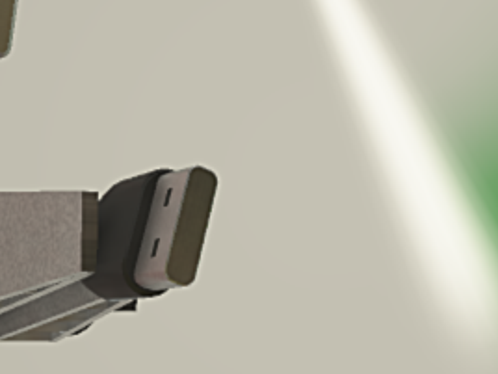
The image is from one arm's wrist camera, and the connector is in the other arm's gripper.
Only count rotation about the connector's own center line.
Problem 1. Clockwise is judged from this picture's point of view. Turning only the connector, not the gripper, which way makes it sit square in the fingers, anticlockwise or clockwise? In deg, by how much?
anticlockwise, 15 degrees
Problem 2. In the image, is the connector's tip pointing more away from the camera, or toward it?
toward
